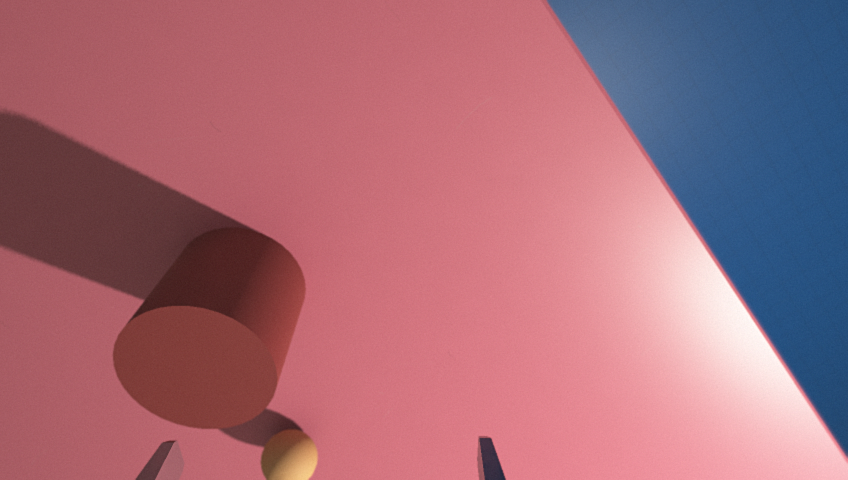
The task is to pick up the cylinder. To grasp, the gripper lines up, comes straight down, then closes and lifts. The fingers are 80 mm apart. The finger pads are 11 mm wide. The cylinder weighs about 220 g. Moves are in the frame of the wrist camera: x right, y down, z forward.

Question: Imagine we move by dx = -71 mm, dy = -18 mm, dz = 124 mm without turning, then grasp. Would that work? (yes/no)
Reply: yes

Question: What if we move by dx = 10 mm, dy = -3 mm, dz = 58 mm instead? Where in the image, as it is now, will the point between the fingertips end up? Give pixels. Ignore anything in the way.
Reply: [381, 381]

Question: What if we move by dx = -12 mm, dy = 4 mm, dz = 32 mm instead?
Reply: [311, 423]
